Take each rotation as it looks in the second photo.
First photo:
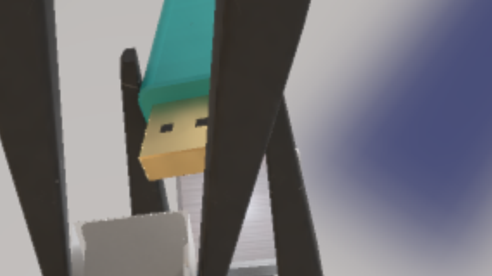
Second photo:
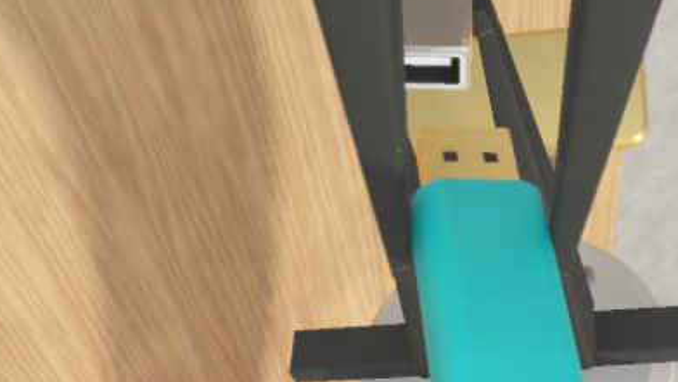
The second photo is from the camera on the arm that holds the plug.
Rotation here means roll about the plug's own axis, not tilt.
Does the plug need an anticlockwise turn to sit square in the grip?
yes
